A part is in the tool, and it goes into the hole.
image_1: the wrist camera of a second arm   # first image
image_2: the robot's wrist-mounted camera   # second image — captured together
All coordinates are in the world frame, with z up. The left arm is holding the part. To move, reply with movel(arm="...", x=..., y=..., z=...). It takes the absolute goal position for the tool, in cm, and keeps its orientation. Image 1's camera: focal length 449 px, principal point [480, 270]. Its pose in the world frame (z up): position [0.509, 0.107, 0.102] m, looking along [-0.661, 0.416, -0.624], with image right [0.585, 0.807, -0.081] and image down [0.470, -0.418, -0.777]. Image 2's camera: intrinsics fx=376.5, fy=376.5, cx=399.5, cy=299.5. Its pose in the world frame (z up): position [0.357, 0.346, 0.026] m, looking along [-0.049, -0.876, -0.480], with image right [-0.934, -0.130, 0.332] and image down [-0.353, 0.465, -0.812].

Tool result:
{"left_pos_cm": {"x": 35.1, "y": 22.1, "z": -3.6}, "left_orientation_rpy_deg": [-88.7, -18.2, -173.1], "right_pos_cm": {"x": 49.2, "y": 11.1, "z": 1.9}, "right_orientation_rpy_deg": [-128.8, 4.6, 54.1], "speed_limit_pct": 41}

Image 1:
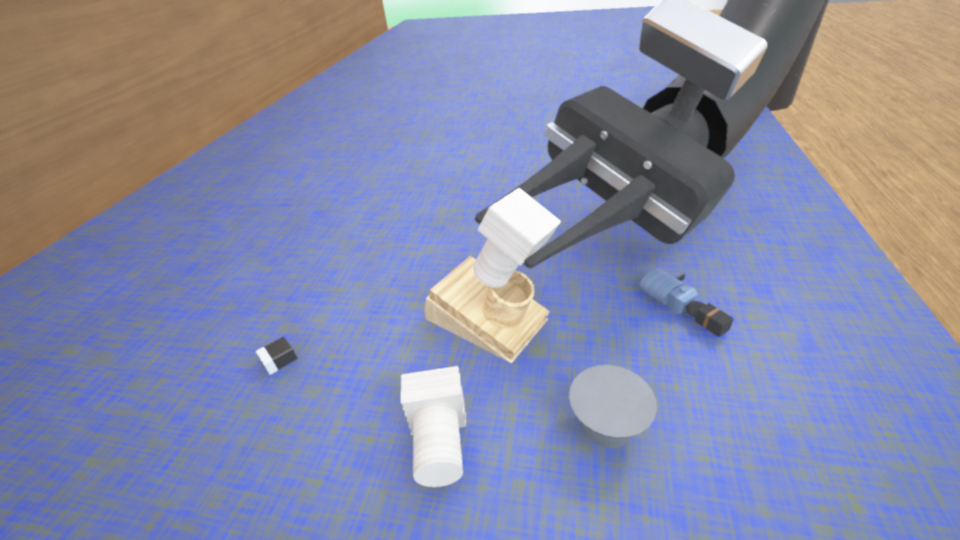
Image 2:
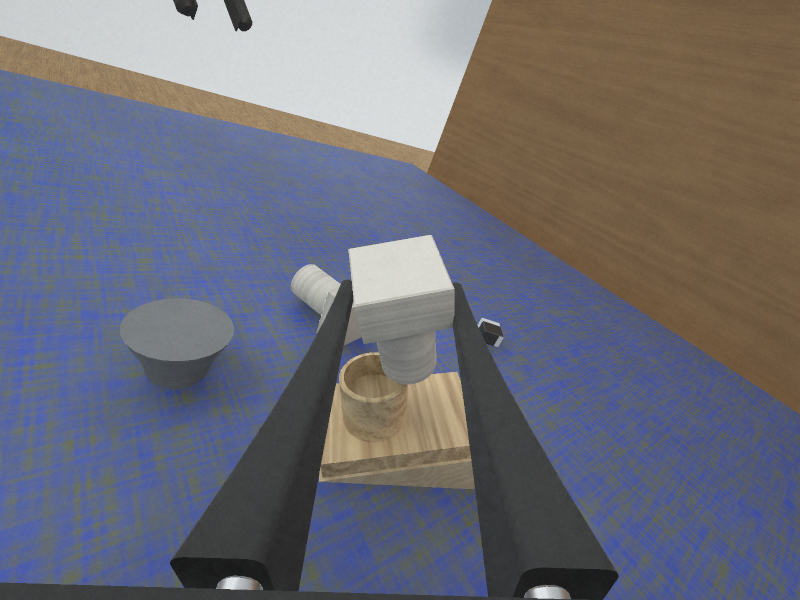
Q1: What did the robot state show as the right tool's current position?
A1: {"x": 49.2, "y": 11.1, "z": 1.9}
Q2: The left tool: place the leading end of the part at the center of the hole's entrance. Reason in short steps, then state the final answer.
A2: Now at {"x": 35.1, "y": 22.1, "z": -3.6}
Move by {"x": 1.1, "y": 0.7, "z": -0.8}
x: 35.1 + 1.1 = 36.2
y: 22.1 + 0.7 = 22.8
z: -3.6 - 0.8 = -4.4
=> movel(arm="left", x=36.2, y=22.8, z=-4.4)
